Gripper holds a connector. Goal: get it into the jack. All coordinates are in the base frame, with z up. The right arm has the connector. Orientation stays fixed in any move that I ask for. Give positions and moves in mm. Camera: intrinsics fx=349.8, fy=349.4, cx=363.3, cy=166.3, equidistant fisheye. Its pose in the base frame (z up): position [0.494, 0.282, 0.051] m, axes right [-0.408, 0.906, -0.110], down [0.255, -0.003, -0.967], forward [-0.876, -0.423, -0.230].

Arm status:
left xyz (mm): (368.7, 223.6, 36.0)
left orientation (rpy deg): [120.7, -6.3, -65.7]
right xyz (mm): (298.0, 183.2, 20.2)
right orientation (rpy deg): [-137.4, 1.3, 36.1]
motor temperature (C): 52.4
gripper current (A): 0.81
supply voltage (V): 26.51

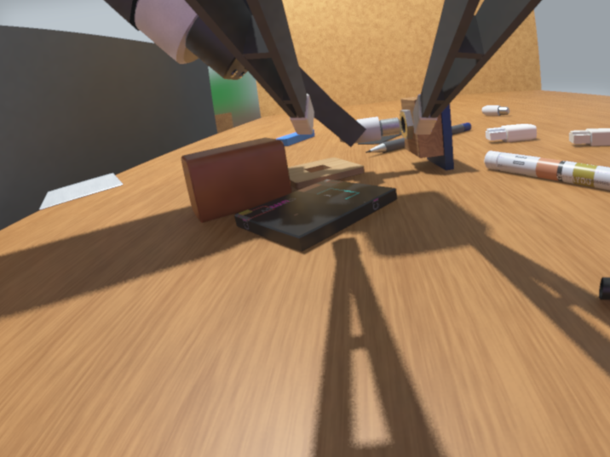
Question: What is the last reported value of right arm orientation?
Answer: [-137.4, 1.3, 36.1]
